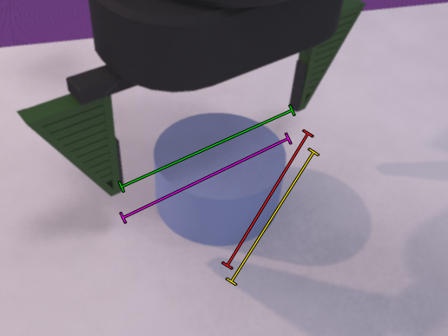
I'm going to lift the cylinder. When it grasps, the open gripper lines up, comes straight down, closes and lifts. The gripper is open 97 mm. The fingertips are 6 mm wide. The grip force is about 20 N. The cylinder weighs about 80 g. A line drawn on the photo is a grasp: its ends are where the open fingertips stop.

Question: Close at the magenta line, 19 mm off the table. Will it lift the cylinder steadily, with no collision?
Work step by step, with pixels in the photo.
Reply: Open fingertips: (123, 217) and (288, 138)
Way in: clear.
The fingers overlap it by 12 mm from their tips.
Width at the pads: 60 mm
Once gripped, the pads press on it head-on.
Weight: about 80 g
Center of mass: (218, 176), 2 mm horizontally from the middle of where it's gripped
The pads can hold that.
Answer: Yes
